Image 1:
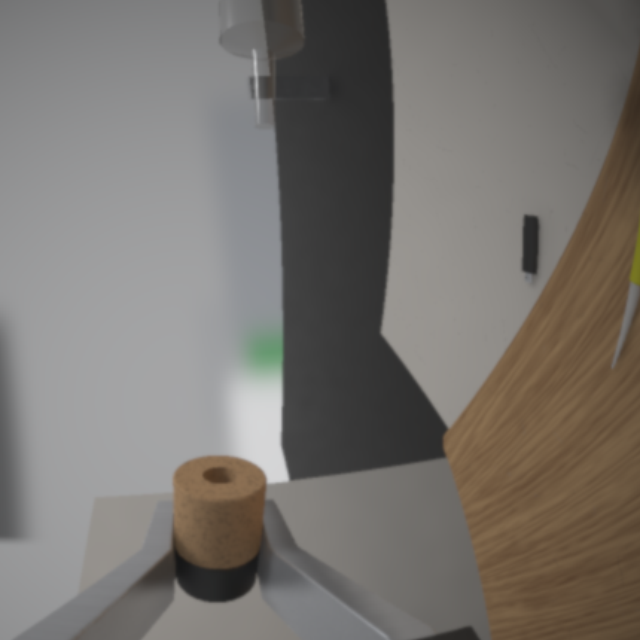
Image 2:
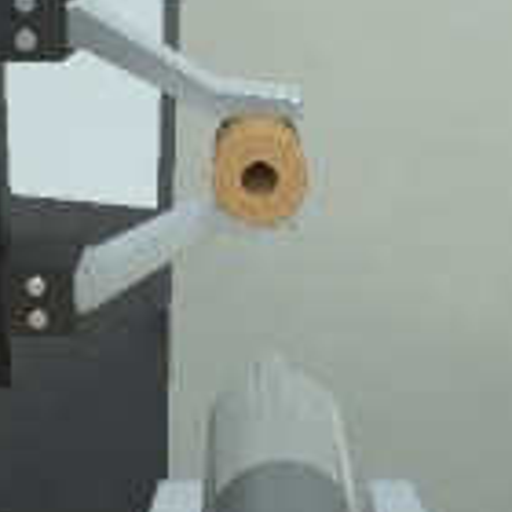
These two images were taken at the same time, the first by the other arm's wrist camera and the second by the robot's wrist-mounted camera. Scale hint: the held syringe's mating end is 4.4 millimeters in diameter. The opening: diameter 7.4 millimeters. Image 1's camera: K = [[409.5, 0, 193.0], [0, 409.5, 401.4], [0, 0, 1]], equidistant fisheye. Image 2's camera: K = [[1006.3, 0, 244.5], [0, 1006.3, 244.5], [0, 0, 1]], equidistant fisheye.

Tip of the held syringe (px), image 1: [265, 126]
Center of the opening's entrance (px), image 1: [220, 475]
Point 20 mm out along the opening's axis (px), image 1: [222, 383]
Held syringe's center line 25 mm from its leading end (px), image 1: [260, 20]
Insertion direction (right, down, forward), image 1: [0.00, 0.95, 0.33]
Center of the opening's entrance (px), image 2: [259, 179]
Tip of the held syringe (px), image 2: [269, 360]
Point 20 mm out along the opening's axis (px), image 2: [261, 207]
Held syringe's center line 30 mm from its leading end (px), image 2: [277, 472]
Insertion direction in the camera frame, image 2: [-0.01, -0.32, 0.95]
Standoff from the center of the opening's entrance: 69.3 mm
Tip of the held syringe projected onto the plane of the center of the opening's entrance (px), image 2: [259, 214]
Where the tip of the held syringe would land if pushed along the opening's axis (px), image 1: [255, 474]
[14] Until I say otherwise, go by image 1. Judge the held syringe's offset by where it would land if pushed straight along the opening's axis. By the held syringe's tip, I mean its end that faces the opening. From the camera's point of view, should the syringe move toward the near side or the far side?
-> Toward the near side.
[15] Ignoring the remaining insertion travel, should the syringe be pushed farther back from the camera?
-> No.
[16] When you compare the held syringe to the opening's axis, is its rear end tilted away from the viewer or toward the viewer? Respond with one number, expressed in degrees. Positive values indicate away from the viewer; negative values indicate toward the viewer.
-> 0
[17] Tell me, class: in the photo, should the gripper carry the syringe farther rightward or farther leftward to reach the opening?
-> It should carry it farther leftward.
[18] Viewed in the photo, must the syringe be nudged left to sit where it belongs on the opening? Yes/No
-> Yes
